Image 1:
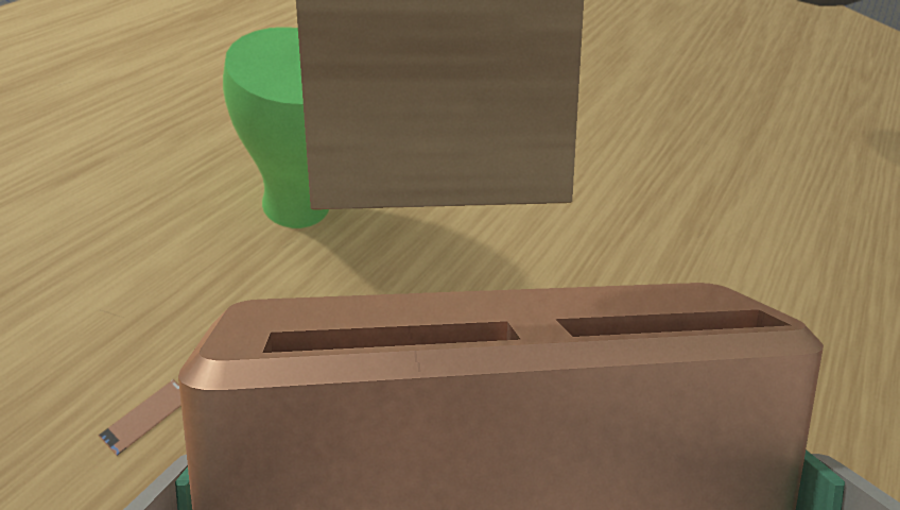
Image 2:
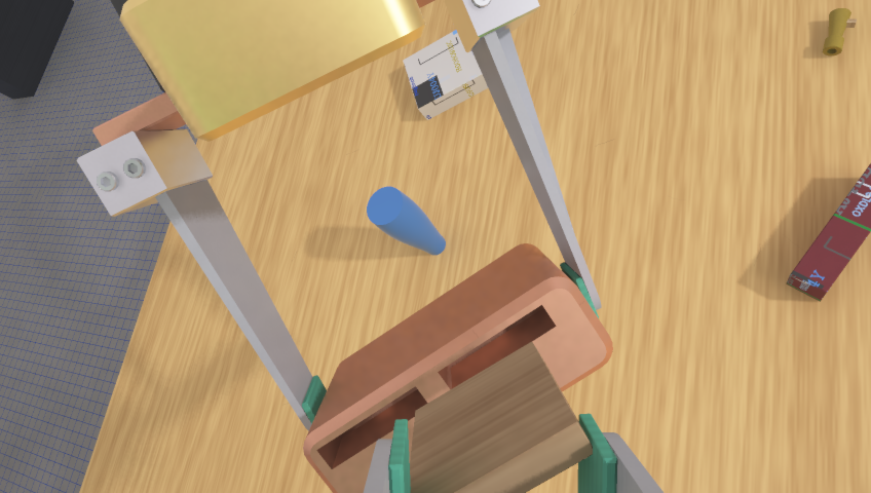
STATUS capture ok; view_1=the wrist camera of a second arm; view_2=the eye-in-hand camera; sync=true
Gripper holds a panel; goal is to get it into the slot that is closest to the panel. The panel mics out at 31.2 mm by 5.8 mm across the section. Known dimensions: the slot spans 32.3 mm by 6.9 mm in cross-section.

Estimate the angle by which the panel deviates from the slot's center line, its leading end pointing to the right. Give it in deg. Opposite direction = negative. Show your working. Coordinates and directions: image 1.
Leading end at (442, 202)
20 mm back along its center line: (441, 28)
If it were straight, that would be at (443, 29)
The difference has a component of 2.7 px to the left
At about 8.72 px/mm, that's 2.7 / 8.72 = 0.3 mm
Its rear end leans asin(0.3 / 20) = 1° that way, so its leading end points to the right
=> 1
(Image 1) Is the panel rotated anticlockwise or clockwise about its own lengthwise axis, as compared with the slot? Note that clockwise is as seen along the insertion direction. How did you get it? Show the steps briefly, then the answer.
Across its leading end, its midline runs from (313, 205) to (564, 198)
Matched to the slot, that would run from (313, 206) to (563, 198)
So it's rolled about 2° clockwise
=> Clockwise
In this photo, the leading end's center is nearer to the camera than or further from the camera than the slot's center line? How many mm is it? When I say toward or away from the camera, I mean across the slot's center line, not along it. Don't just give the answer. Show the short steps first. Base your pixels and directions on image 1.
Image 1: leading end at (442, 202), slot at (394, 335)
Image 2: leading end at (479, 386), slot at (496, 349)
Let g be the gap along the axis, d the offset away from image 1's camera, and s the offset to the right in image 1
s ≈ 6.1 mm
In image 1 it looks 16.2 mm out along the axis: 0.93 g + 0.36 d - 0.02 s = 16.2
In image 2 it looks 6.9 mm out along the axis: 0.36 g + 0.91 d + 0.18 s = 6.9
Solving: g = 17.8 mm, d = -0.7 mm
=> Nearer, 0.7 mm
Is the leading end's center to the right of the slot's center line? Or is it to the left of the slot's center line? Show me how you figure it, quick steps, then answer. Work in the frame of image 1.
Leading end at (442, 202), slot at (394, 335)
Gap along the axis ≈ 17.8 mm
Pushed straight in, it lands at (441, 337)
Its miss has a component of 47.0 px to the right
Scale that way ≈ 7.65 px/mm
Offset = 47.0 / 7.65 = 6.1 mm
=> Right
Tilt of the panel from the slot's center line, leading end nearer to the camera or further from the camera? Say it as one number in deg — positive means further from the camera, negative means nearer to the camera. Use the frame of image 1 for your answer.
3
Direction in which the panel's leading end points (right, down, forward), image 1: [0.00, 0.96, 0.28]
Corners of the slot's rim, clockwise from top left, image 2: (437, 371), (541, 304), (556, 326), (452, 392)
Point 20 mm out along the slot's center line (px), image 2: (506, 380)
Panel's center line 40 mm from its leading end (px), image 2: (497, 481)
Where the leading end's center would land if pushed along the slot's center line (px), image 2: (474, 357)
